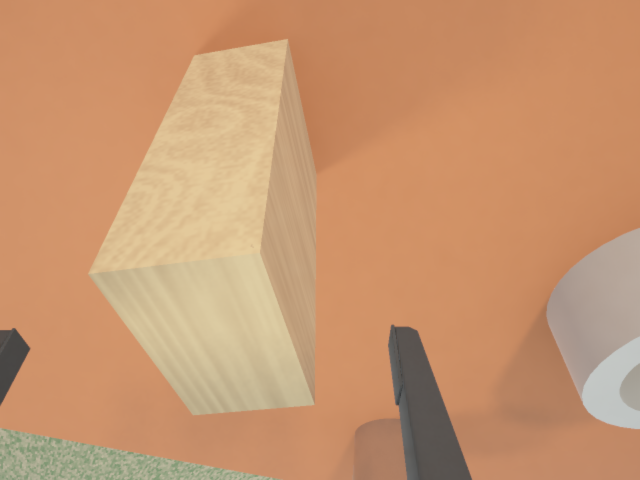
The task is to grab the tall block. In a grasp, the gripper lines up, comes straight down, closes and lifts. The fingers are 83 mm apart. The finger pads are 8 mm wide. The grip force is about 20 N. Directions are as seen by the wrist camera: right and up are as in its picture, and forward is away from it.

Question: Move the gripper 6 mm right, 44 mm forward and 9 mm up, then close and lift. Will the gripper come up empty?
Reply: No.

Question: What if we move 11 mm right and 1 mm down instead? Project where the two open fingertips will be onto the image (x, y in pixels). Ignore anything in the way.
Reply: [69, 341] and [436, 337]

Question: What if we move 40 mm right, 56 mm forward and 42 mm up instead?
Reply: [239, 182] and [479, 179]
